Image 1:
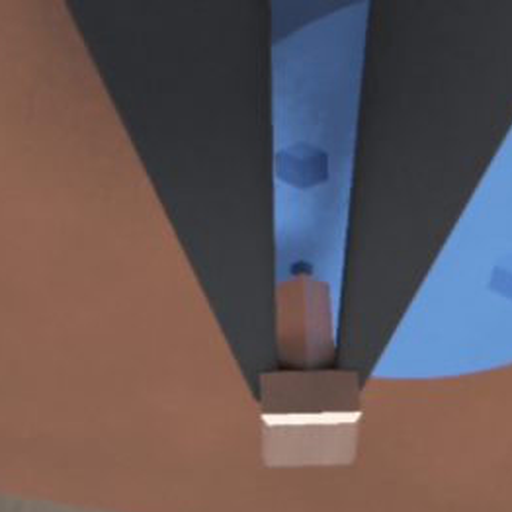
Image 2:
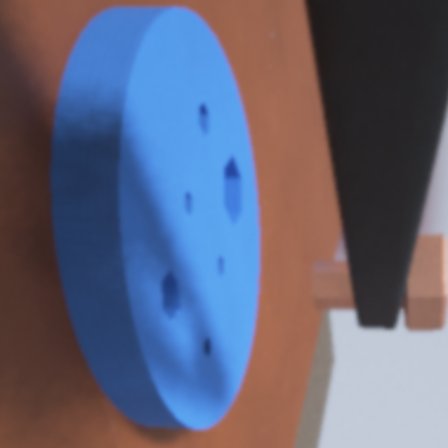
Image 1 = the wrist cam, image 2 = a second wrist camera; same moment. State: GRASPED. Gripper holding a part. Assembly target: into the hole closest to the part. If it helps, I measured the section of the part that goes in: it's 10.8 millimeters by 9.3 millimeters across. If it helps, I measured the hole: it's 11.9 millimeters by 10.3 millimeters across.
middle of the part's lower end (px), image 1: [301, 295]
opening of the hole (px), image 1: [302, 167]
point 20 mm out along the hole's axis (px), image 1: [299, 250]
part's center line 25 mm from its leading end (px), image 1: [308, 422]
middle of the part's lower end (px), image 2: [315, 286]
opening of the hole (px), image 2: [171, 295]
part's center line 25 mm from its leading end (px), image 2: [427, 284]
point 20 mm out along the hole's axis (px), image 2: [254, 299]
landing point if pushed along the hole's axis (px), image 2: [162, 279]
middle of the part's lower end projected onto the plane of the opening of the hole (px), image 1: [305, 140]
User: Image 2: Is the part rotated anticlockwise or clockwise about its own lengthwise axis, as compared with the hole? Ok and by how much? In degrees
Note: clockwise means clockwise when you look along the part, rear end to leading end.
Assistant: clockwise, 1 deg
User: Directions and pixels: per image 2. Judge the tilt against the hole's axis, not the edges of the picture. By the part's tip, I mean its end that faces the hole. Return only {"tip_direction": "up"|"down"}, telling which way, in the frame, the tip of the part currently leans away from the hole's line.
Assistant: {"tip_direction": "down"}
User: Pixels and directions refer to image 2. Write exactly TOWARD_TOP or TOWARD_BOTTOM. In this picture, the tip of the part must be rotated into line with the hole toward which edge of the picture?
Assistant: TOWARD_TOP
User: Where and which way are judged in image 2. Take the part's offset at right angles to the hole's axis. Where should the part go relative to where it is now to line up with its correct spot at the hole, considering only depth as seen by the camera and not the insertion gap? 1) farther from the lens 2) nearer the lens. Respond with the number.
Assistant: 1
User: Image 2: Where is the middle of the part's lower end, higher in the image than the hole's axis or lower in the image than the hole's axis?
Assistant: higher
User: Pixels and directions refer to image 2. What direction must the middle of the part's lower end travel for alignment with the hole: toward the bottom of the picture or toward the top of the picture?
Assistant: down
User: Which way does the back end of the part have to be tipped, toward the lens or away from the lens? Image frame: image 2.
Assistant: Toward the lens
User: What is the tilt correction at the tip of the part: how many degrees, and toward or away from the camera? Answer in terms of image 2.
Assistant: 2° away from the camera
